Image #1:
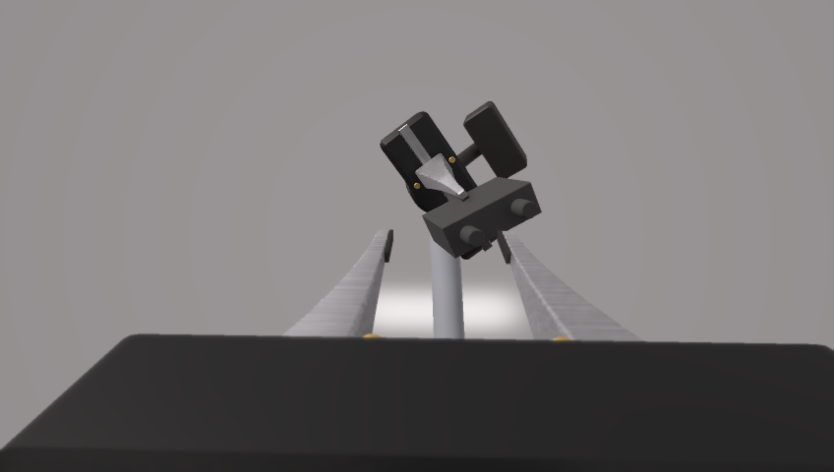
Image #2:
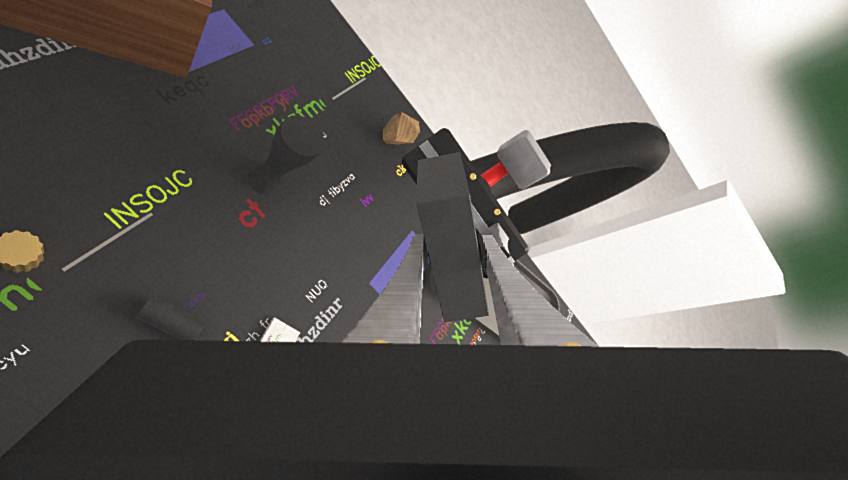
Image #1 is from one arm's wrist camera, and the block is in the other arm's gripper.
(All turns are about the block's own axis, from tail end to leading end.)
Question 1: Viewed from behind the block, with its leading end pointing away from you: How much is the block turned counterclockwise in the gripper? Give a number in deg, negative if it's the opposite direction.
11
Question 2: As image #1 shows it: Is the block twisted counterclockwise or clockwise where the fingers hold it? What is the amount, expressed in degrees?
clockwise, 11°
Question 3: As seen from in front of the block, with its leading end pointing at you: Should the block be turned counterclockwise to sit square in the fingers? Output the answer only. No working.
yes
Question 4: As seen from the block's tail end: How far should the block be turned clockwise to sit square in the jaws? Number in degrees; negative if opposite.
11
